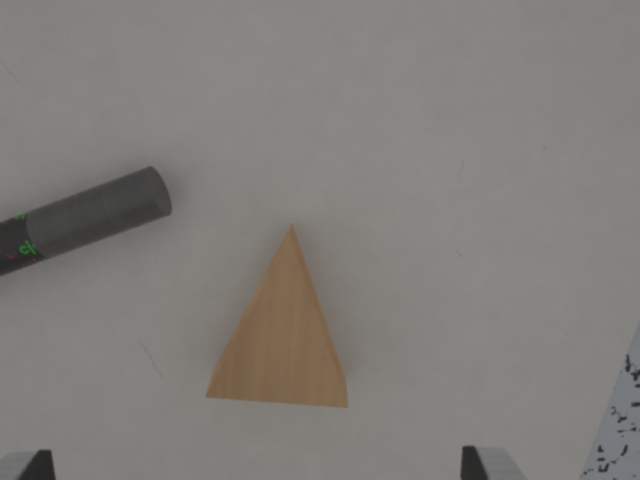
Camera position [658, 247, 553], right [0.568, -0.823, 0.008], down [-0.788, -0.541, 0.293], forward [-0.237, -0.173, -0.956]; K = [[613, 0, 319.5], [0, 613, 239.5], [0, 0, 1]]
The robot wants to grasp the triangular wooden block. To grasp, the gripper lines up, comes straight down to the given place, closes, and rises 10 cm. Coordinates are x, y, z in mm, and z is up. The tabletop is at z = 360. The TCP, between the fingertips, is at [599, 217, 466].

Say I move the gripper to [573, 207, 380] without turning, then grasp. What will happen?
A finger catches its edge, and pushes it aside.

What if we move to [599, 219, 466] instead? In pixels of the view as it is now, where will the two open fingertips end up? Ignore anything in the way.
[48, 460] and [454, 456]

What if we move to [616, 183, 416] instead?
[291, 351] and [564, 349]

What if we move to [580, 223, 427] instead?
[63, 400] and [354, 398]
